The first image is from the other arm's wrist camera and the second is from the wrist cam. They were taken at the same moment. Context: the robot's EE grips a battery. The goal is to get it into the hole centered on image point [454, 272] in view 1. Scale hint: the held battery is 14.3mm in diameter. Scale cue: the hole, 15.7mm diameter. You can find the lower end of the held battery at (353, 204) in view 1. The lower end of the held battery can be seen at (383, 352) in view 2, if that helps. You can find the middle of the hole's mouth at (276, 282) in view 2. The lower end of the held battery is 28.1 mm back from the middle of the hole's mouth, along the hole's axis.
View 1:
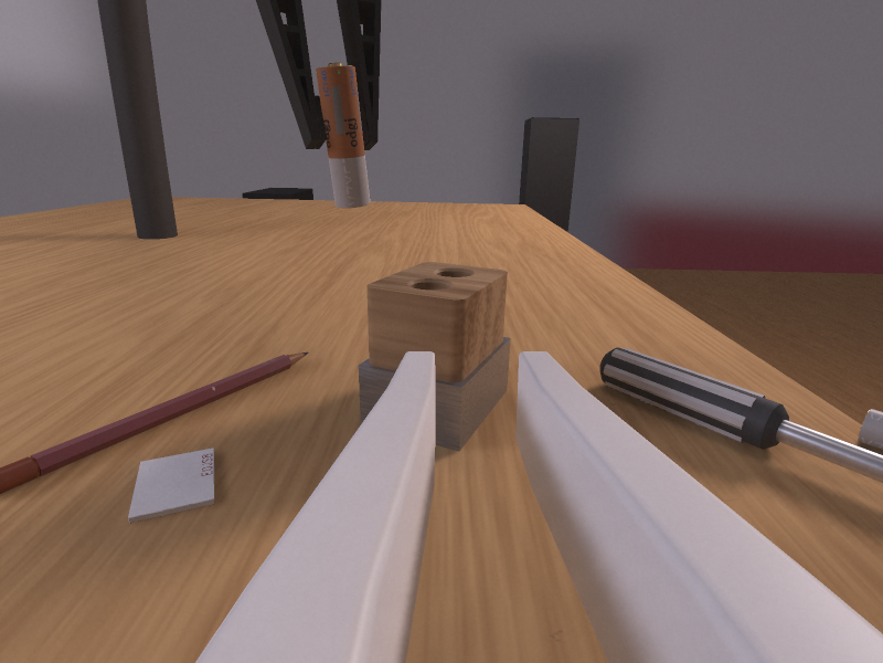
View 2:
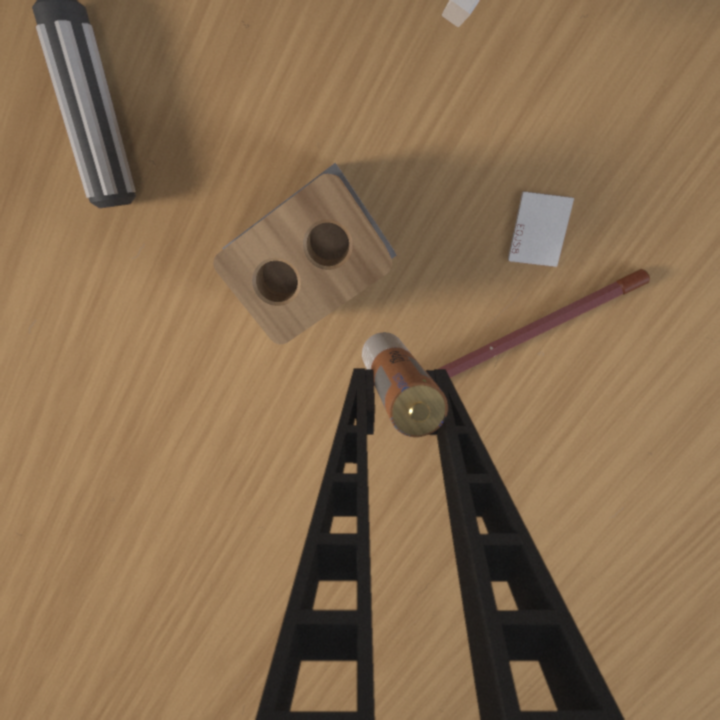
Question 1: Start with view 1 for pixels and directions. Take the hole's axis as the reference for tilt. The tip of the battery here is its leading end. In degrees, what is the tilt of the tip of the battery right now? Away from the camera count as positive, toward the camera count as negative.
+5°

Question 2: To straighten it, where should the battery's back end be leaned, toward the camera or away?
It should be leaned away from the camera.

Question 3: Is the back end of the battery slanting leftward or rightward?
It slants leftward.

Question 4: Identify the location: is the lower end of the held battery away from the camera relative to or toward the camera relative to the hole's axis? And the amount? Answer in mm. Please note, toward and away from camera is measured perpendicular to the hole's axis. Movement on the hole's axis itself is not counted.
1 mm toward

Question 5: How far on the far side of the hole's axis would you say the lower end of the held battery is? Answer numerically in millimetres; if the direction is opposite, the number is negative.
-1

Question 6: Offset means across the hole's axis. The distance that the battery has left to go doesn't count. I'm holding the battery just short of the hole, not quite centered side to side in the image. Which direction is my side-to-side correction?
Rightward.

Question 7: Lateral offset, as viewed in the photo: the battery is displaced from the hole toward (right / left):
Left

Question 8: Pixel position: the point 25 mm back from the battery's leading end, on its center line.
(344, 139)

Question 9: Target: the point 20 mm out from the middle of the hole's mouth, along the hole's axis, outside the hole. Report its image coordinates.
(455, 225)

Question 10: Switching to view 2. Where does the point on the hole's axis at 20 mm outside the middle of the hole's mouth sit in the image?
(268, 293)

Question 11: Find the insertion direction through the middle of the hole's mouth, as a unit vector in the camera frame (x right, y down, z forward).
[-0.01, -0.34, 0.94]

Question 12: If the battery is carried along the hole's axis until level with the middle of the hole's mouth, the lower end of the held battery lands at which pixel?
(378, 328)

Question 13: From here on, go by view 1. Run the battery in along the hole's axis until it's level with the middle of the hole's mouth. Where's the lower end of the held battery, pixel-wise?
(355, 272)

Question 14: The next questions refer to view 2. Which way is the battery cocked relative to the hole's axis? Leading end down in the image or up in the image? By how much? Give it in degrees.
3° down

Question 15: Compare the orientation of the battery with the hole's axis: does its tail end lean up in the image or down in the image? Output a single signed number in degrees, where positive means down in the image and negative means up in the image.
-3

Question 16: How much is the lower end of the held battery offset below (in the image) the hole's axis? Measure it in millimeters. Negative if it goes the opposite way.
18

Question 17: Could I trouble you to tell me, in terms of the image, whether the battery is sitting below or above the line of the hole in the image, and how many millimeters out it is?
Below, 18 mm
